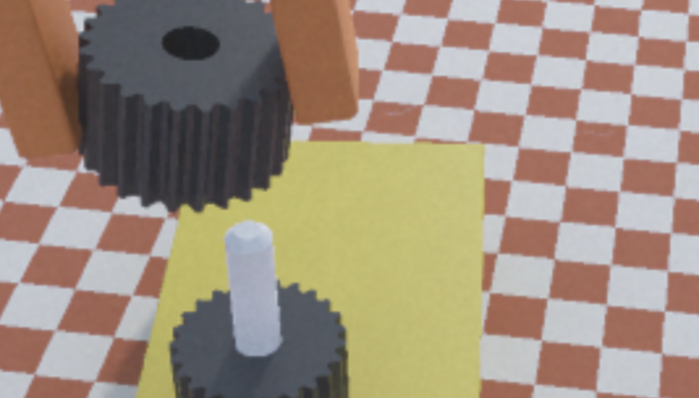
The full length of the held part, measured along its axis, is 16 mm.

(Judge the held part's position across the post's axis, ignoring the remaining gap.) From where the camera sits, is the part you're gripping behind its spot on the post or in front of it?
In front

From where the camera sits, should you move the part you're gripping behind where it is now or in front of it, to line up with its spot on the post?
Behind

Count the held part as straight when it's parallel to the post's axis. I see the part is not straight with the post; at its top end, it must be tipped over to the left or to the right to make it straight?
It must be tipped to the left.

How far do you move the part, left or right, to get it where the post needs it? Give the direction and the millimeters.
7.3 mm right

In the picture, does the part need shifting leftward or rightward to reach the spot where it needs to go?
It needs shifting rightward.
